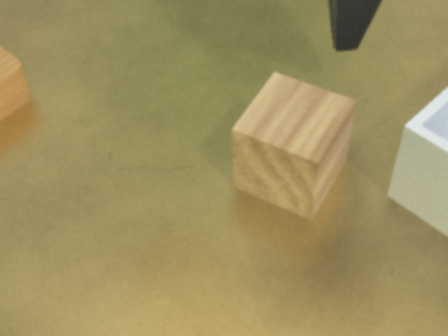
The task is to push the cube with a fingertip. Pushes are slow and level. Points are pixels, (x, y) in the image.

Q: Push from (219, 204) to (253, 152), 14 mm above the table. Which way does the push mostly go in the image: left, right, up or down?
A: up

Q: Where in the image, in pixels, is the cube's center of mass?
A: (293, 145)

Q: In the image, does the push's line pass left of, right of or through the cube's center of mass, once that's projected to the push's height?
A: Left of it

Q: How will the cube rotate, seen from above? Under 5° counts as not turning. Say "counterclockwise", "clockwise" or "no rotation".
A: clockwise
